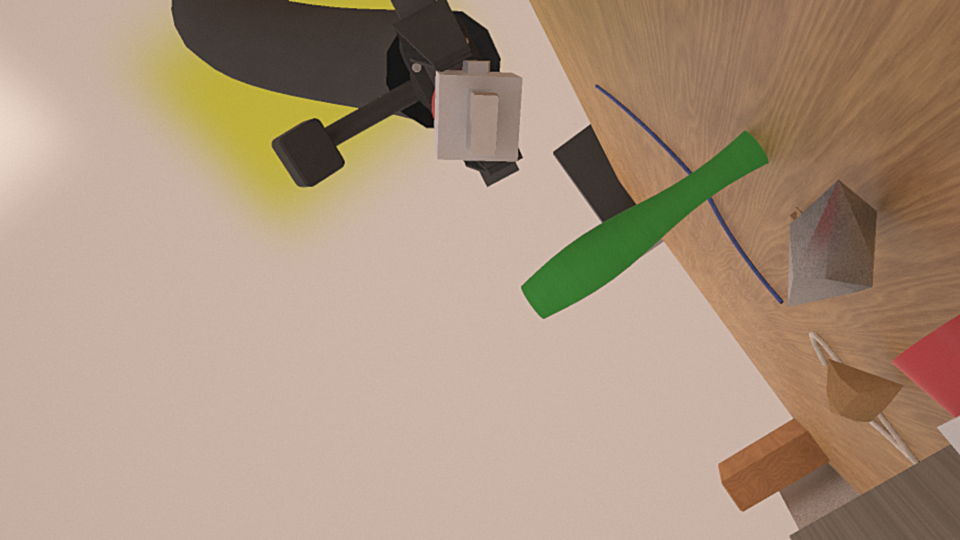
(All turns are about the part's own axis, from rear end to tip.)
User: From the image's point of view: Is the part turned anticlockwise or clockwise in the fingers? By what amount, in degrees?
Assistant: Clockwise, 30°
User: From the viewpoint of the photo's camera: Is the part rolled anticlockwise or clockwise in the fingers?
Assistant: Clockwise
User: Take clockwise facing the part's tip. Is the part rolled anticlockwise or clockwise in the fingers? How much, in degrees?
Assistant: Clockwise, 30°
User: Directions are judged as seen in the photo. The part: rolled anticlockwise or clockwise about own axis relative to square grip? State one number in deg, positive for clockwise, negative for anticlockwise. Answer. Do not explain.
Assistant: +30
